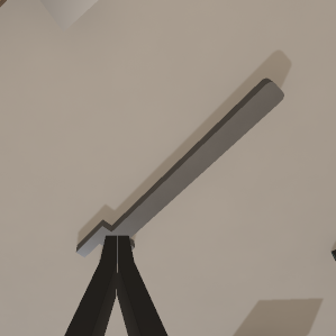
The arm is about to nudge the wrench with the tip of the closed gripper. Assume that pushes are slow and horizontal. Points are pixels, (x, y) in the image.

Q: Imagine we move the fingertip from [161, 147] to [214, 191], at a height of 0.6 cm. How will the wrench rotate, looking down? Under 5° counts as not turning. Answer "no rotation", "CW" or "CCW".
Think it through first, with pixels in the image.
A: In the image, it goes mostly right.
The center of mass is at [160, 194].
The push's line passes above the center of mass.
Pushing right, above the center of mass, turns it clockwise.
Answer: CW
